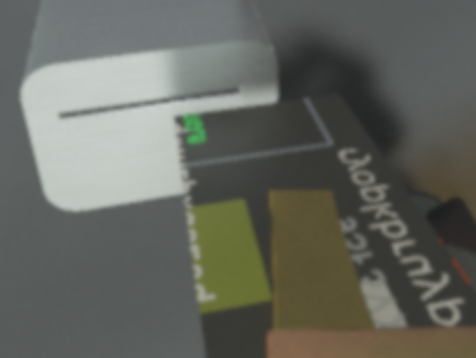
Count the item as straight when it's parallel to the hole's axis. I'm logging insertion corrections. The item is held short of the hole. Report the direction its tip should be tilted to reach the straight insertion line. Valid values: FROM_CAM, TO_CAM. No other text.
TO_CAM
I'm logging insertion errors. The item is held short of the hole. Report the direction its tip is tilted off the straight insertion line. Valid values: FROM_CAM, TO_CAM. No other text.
FROM_CAM
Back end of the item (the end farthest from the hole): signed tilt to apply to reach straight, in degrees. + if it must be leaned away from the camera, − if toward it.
10°
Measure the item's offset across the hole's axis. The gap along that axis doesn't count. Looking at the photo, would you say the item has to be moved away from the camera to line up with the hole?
No
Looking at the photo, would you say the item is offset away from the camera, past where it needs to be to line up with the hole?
Yes
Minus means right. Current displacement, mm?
-32.4 mm
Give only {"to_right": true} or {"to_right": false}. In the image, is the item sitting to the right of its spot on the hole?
{"to_right": true}
